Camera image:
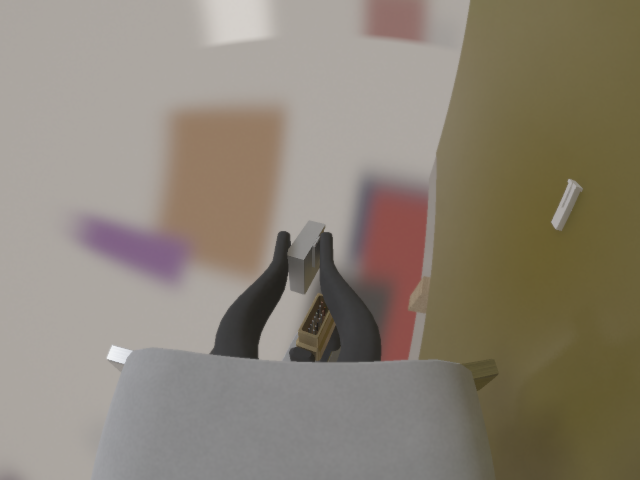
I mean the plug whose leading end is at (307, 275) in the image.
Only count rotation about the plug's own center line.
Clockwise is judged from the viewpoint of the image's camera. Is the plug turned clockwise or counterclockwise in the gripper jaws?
Clockwise
